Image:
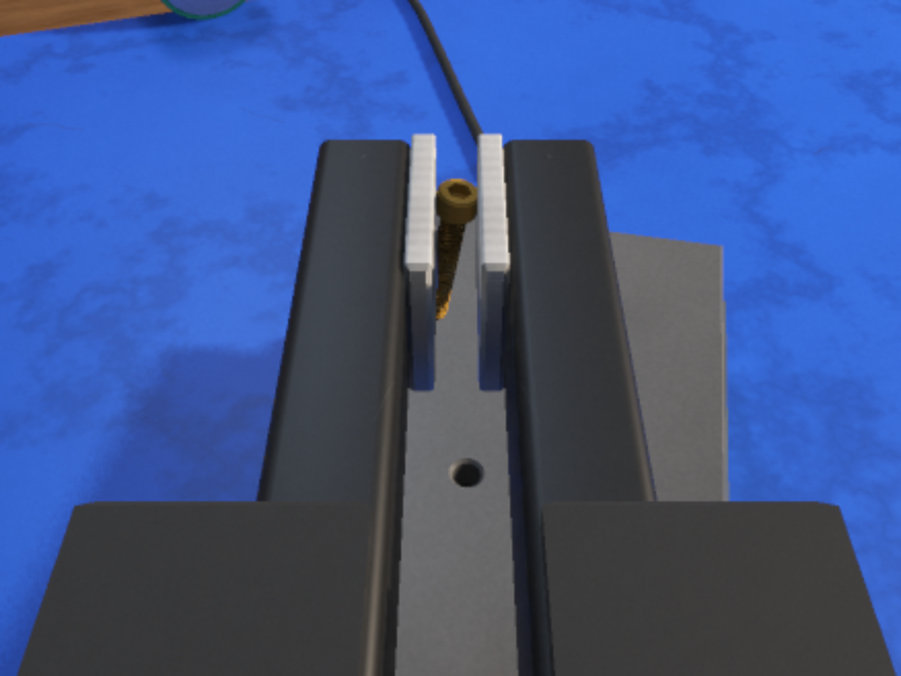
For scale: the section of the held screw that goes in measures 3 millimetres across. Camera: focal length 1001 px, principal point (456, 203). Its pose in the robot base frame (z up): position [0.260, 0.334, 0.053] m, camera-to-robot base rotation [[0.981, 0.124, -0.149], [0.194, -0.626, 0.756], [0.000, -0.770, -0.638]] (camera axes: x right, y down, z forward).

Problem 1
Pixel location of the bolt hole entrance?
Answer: (466, 473)
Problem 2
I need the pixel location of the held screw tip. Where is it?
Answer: (434, 311)
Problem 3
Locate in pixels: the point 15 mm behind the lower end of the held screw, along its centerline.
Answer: (453, 217)
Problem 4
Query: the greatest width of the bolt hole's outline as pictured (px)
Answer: 29 px
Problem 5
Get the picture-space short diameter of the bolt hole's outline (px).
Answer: 24 px
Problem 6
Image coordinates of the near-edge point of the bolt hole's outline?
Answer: (467, 485)
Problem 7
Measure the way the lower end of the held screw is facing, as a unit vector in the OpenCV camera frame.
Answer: [-0.16, 0.75, 0.64]
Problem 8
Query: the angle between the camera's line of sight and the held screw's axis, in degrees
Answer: 44°
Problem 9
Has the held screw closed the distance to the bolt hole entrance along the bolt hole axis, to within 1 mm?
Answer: no
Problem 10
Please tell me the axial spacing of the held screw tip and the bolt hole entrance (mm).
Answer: 30.2 mm
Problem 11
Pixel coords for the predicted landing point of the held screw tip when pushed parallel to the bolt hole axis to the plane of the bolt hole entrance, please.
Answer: (437, 466)
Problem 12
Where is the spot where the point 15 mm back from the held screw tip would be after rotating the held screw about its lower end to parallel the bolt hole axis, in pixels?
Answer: (432, 214)
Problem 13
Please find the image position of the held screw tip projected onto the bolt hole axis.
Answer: (468, 318)
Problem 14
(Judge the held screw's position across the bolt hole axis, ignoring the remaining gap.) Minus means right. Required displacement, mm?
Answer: -4.0 mm
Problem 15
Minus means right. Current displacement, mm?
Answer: 4.0 mm
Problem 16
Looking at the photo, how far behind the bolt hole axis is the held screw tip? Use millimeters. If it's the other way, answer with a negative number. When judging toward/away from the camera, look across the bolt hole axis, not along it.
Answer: 1.1
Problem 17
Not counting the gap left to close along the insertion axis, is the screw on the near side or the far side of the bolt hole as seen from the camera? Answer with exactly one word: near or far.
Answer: far
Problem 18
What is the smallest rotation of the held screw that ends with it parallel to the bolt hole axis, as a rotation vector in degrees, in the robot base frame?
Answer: [1, -9, 0]
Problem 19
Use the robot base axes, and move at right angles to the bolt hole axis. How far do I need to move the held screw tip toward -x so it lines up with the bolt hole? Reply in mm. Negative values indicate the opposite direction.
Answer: -4.2
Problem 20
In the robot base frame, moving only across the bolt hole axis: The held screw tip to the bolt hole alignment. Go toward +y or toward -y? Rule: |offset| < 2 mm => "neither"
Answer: neither
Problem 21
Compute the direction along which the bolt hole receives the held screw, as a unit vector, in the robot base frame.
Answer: [0.00, 0.00, -1.00]
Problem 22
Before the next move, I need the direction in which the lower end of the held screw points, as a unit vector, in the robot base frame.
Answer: [-0.16, -0.01, -0.99]
